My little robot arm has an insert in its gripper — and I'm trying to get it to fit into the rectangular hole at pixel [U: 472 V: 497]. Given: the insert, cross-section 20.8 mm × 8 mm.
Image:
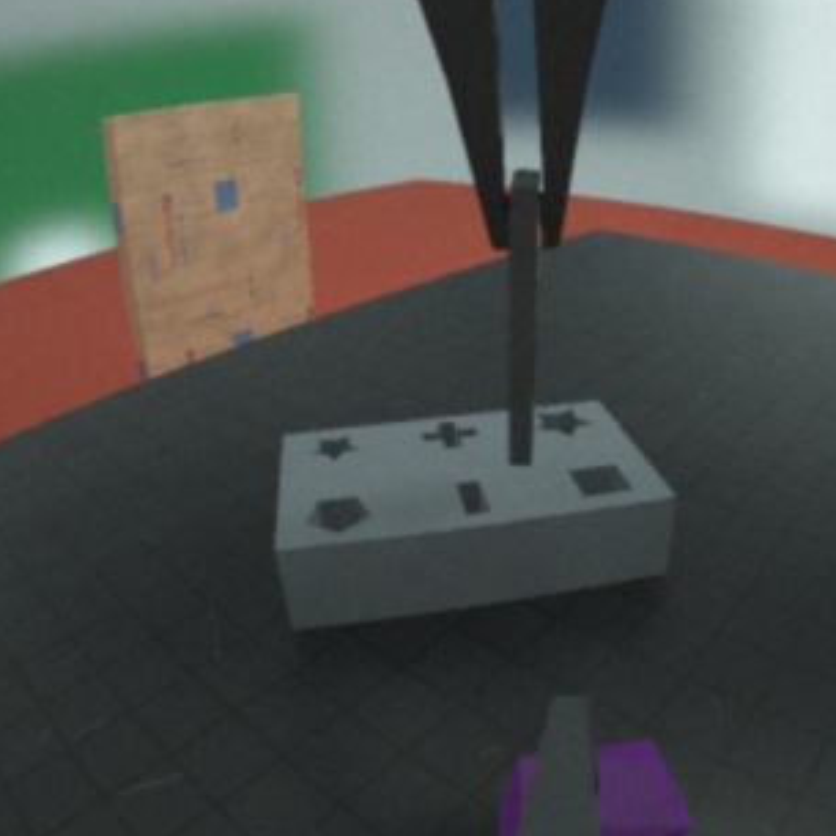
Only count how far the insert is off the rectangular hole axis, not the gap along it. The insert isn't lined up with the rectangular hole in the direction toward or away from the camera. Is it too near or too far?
Too far
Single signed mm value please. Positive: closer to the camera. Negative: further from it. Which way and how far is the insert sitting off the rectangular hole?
-3
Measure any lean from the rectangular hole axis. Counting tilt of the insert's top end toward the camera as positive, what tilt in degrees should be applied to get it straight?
-7°
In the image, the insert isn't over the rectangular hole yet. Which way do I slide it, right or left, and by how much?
Left, 17 mm
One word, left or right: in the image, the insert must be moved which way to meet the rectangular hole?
left
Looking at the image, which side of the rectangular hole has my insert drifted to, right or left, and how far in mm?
Right, 17 mm
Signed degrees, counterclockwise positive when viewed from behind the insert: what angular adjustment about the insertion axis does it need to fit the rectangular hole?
+17
